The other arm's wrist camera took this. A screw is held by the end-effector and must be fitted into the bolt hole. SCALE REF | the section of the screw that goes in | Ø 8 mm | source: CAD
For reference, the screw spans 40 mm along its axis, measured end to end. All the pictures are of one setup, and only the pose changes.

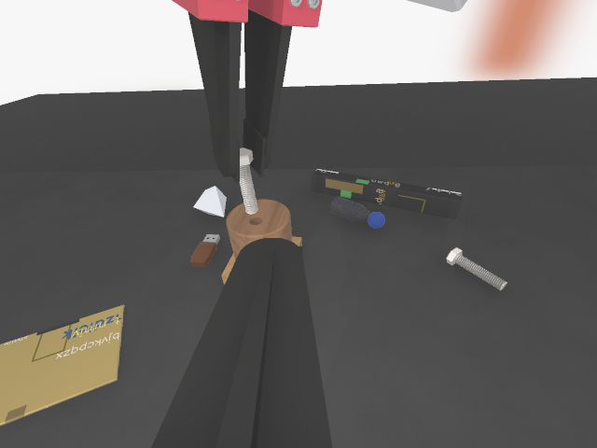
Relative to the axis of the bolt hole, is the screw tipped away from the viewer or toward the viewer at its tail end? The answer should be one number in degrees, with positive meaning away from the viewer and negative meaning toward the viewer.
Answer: -1
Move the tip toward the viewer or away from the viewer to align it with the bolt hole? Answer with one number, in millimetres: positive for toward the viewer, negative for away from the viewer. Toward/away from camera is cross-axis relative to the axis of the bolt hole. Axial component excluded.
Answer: -8.9
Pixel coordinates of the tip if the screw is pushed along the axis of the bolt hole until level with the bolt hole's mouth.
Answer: [255, 229]
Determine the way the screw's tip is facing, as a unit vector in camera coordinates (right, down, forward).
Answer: [0.07, 0.78, 0.62]

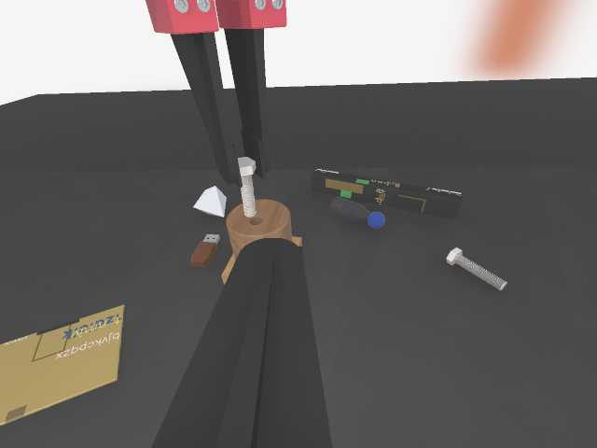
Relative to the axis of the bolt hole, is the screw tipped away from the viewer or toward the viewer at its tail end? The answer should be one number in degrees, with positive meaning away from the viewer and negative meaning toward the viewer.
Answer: -7
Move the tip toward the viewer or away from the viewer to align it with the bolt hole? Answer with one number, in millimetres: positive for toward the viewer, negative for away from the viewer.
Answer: -1.3
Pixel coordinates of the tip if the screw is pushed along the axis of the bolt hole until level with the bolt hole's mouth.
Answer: [251, 222]
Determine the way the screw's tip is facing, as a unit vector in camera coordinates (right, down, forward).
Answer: [-0.02, 0.72, 0.70]

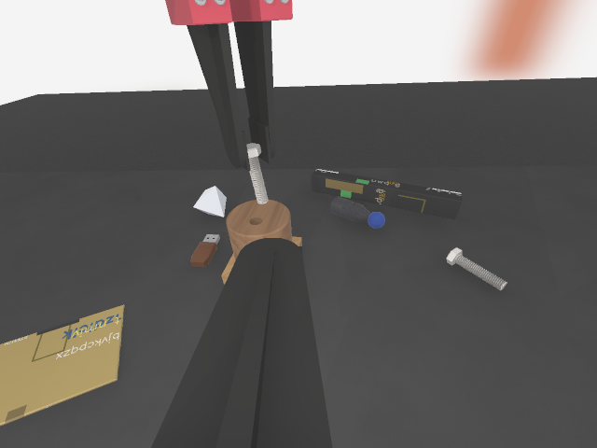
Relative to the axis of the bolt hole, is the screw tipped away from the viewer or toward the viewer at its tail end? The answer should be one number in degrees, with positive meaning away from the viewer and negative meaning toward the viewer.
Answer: 4
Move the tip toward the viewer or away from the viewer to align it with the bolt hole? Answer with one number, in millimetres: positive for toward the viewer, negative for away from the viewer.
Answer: 7.9
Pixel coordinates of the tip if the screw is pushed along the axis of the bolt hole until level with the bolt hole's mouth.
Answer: [264, 213]
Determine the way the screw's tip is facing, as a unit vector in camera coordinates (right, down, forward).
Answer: [0.14, 0.81, 0.57]
